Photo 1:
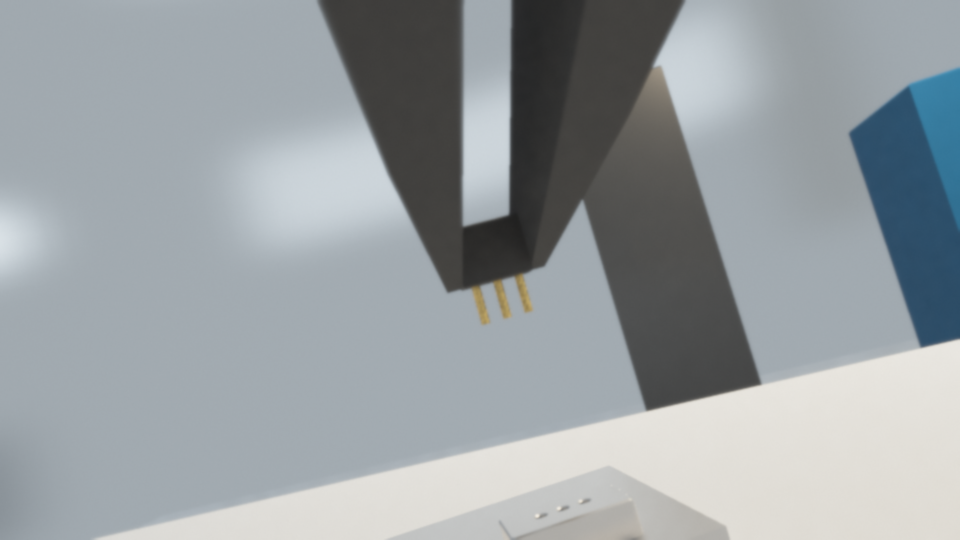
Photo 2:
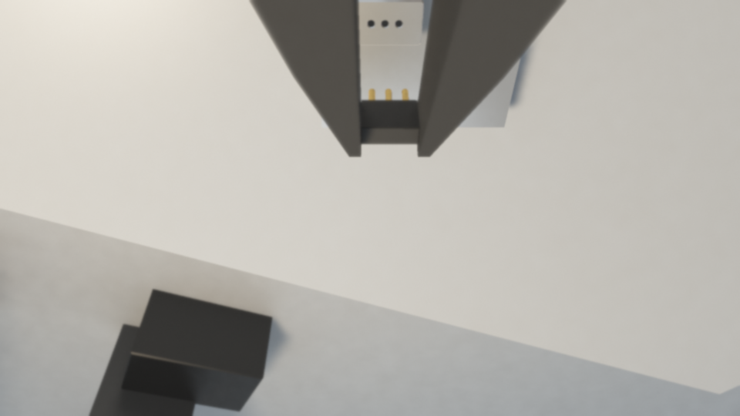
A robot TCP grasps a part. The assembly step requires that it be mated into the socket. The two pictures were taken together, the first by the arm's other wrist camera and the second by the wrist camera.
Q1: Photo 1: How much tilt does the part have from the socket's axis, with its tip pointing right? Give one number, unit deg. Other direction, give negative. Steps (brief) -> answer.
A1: Tip at [507, 318]
20 mm back along its center line: [483, 232]
If it were straight, that would be at [483, 232]
The difference has a component of 0.3 px right
At about 4.41 px/mm, that's 0.3 / 4.41 = 0.1 mm
Its back end leans asin(0.1 / 20) = 0° that way
=> 0
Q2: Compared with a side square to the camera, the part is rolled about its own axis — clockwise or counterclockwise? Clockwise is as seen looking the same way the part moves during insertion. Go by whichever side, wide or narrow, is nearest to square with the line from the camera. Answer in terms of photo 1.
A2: counterclockwise
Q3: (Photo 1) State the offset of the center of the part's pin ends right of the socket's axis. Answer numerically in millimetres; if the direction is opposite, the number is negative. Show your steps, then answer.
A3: Tip at [507, 318], socket at [562, 508]
Gap along the axis ≈ 43.3 mm
Pushed straight in, it lands at [562, 508]
Its miss has a component of 0.7 px left
Scale that way ≈ 4.56 px/mm
Offset = 0.7 / 4.56 = 0.2 mm
=> -0.2
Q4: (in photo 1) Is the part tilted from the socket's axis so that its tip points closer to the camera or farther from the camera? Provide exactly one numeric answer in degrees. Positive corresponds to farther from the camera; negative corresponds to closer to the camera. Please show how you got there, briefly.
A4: If it were straight, the part would be seen about 90° from end-on
It's seen about 90° from end-on
Its back end leans 90 - 90 = 0°
=> 0
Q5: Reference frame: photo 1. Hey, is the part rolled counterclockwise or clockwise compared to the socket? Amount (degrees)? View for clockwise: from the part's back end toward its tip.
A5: 0°
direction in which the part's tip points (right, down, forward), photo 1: [0.27, 0.96, -0.08]
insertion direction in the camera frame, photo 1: [0.27, 0.96, -0.08]
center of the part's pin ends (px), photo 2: [388, 91]
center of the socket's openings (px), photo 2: [385, 24]
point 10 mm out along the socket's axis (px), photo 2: [385, 37]
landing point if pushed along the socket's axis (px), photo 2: [385, 24]
